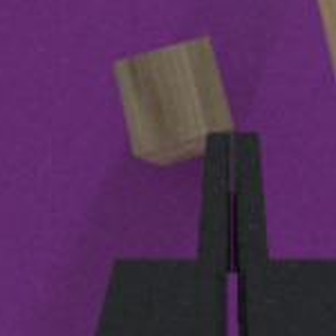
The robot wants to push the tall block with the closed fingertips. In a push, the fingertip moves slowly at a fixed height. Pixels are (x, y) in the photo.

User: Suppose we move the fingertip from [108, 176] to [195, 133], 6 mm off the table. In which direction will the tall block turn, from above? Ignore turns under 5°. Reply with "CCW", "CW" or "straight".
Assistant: CCW
